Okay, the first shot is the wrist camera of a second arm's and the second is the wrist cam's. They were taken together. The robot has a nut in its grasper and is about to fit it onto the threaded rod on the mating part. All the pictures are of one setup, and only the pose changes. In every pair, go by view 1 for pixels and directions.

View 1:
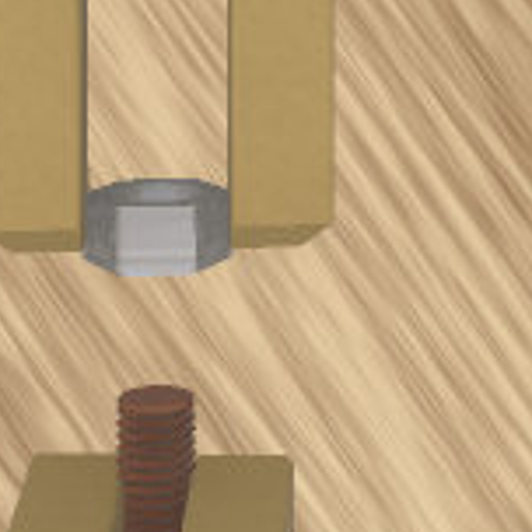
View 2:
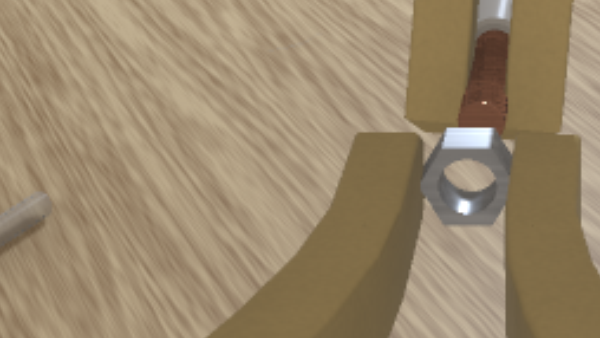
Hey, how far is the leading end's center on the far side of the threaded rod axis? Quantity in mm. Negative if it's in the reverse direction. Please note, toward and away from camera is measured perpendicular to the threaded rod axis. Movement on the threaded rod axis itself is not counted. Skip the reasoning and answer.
0.1
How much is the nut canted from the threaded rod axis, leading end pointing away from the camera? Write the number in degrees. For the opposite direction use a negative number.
0.0
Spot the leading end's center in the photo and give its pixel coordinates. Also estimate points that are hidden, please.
[158, 260]

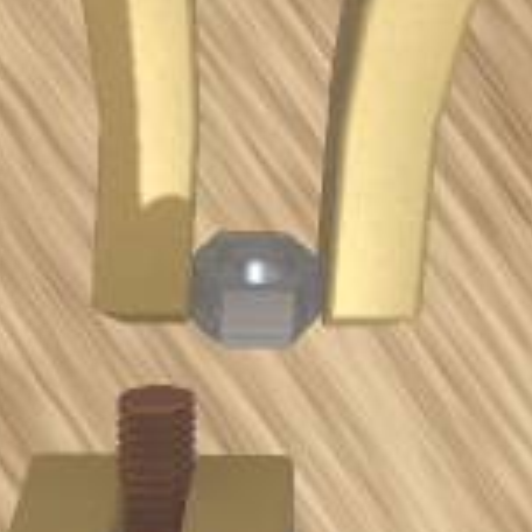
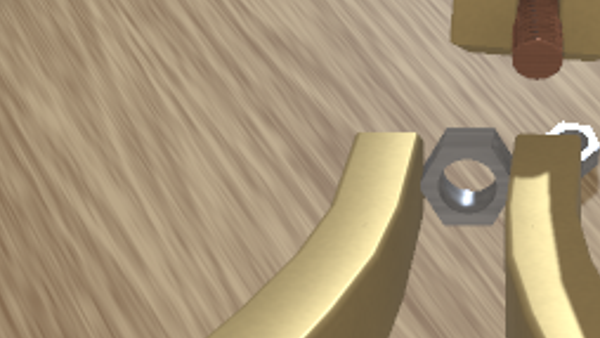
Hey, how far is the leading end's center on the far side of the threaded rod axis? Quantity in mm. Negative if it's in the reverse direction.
13.8
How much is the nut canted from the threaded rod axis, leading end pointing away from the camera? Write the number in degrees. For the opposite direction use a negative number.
16.2
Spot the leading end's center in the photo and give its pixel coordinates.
[252, 317]

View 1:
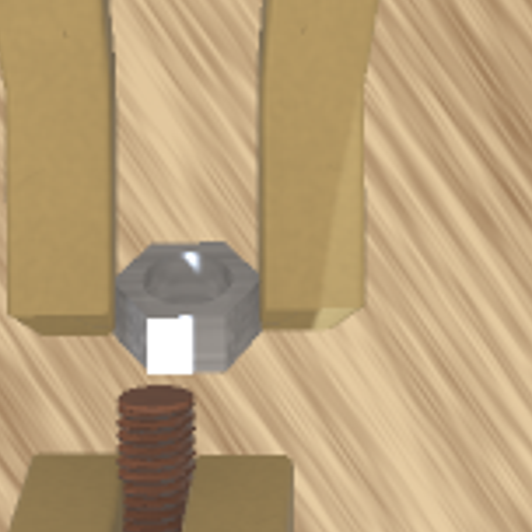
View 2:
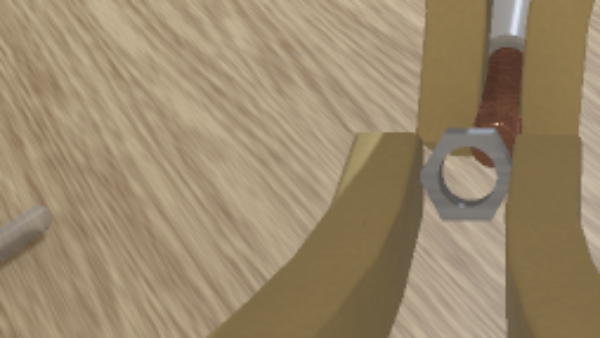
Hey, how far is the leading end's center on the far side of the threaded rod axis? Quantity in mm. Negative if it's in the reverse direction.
0.9
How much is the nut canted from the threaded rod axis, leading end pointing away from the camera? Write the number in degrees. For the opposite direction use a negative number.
20.2
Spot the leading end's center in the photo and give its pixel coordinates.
[188, 336]
